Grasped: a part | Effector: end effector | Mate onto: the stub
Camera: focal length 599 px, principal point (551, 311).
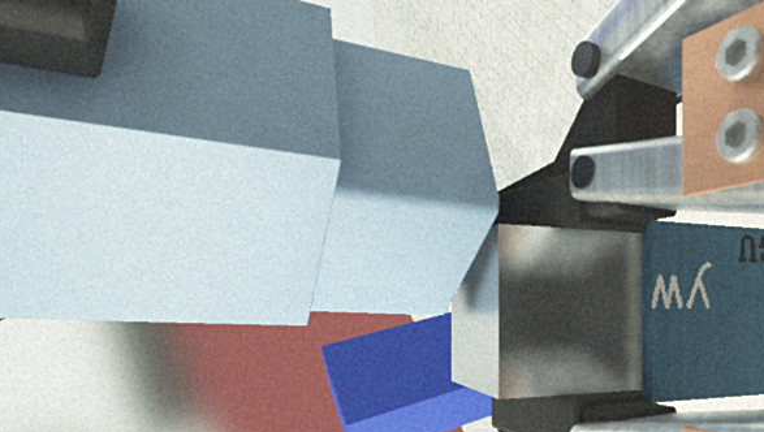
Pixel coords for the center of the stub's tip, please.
(472, 311)
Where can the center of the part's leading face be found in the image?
(455, 197)
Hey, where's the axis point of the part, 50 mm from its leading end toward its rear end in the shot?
(72, 147)
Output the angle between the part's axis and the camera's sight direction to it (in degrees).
72°
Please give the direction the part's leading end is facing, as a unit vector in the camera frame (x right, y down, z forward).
[0.89, 0.04, 0.46]
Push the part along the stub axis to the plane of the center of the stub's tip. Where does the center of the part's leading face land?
(463, 197)
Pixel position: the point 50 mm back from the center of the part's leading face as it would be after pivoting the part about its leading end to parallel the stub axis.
(77, 166)
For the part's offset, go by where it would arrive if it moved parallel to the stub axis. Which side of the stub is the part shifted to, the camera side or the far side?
The far side, 7.1 mm.
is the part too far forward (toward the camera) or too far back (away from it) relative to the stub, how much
too far back, 7.1 mm
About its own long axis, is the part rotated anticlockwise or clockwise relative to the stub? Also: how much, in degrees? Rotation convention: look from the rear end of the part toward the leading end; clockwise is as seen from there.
anticlockwise, 32°
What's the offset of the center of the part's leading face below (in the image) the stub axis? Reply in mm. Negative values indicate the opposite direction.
-18.1
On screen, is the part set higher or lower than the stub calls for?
higher
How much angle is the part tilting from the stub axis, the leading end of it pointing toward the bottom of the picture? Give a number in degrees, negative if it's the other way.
2
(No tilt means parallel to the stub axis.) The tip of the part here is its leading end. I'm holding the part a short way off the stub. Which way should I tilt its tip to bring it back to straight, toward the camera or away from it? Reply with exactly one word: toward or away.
toward
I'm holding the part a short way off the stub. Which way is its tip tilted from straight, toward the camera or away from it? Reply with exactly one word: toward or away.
away
